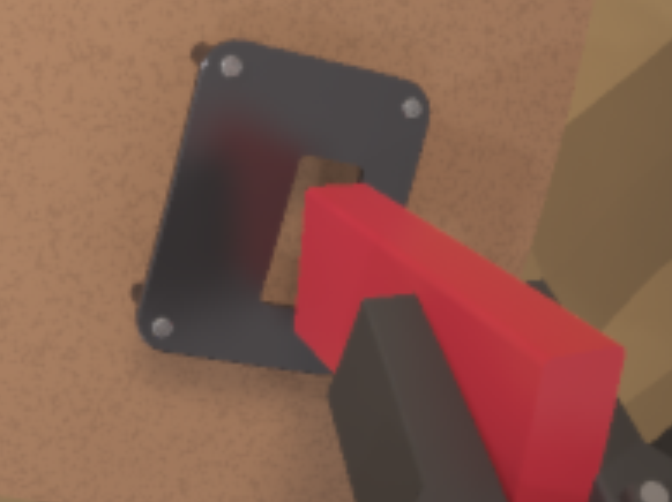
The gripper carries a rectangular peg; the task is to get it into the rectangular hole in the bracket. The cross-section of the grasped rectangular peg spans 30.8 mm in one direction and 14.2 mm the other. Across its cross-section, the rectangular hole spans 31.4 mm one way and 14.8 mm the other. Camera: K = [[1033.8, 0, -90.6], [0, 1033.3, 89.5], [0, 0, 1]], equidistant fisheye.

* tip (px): [332, 260]
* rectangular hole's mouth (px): [313, 236]
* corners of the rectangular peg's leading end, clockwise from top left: [305, 187], [369, 183], [355, 327], [293, 334]
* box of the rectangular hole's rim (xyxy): [259, 153, 366, 313]
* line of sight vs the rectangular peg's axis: 31°
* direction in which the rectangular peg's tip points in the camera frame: [-0.02, -0.17, 0.98]
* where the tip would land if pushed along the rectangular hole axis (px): [326, 255]
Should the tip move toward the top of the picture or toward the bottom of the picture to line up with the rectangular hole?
up
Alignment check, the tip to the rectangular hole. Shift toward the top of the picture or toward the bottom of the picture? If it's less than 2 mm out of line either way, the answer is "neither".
up
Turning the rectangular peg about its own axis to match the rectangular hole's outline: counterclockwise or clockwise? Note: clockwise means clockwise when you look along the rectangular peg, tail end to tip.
clockwise
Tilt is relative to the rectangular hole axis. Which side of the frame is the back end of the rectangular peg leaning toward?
Right
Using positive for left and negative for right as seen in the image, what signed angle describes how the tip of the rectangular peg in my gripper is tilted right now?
2°
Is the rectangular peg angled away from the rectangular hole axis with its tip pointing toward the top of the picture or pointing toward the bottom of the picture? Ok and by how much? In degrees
1° up
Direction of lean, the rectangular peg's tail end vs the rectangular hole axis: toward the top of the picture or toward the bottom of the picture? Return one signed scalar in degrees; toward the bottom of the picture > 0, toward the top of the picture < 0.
1
